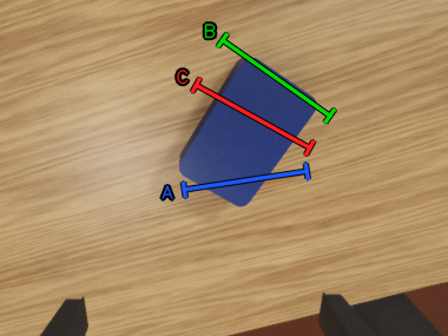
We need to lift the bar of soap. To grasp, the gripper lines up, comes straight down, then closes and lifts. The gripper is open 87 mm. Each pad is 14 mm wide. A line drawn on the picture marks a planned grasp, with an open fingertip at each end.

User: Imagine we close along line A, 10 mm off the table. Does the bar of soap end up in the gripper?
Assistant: No
